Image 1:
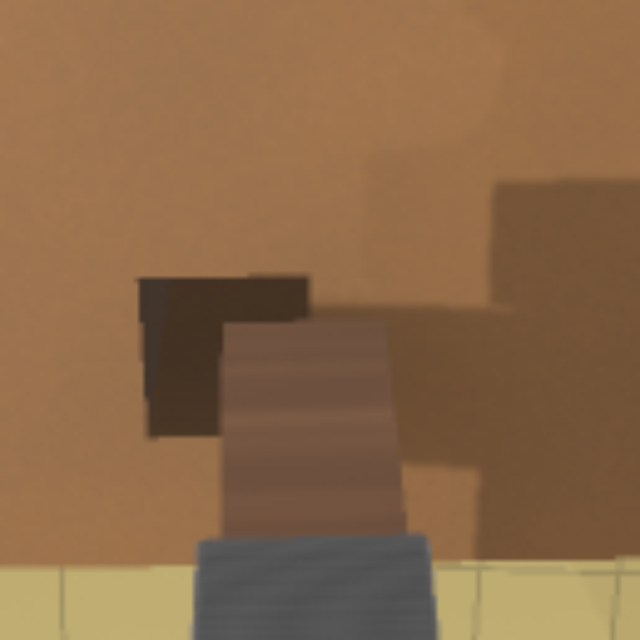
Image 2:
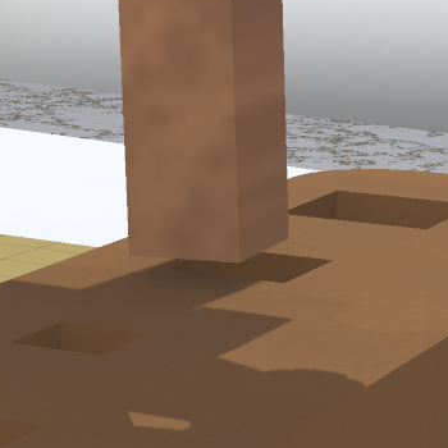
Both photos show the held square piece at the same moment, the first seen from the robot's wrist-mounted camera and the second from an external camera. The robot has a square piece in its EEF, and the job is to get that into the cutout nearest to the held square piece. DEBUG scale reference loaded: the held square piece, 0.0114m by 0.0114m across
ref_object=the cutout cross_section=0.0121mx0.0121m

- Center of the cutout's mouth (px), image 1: x=226, y=358
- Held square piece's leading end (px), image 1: x=305, y=395
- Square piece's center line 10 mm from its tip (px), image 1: x=308, y=459
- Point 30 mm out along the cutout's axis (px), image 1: x=210, y=543
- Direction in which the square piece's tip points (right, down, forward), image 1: [-0.04, -0.60, 0.80]
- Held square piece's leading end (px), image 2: x=210, y=246
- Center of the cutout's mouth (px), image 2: x=251, y=264
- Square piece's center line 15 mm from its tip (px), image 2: x=204, y=89
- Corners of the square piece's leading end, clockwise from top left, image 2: x=129, y=255, x=182, y=231, x=288, y=238, x=239, y=262
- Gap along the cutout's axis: 2.5 mm
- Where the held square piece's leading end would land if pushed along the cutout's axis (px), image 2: x=209, y=272
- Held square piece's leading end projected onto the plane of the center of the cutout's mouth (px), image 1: x=305, y=381
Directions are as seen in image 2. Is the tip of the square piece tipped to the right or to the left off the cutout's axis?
Right
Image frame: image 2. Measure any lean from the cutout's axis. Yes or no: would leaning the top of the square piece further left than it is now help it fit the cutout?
no
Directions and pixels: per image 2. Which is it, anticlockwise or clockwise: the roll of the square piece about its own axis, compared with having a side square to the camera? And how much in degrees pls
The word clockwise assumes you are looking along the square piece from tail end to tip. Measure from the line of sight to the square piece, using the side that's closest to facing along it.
26 deg clockwise
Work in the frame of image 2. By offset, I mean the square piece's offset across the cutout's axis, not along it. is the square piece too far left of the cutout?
yes
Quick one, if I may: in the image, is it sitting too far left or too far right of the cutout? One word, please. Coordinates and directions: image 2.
left
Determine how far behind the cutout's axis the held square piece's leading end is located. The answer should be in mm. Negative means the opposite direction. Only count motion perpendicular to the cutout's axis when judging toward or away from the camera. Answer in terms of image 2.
-4.4
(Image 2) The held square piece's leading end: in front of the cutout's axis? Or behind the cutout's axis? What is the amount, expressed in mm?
4.4 mm in front
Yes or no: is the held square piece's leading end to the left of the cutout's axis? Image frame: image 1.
No
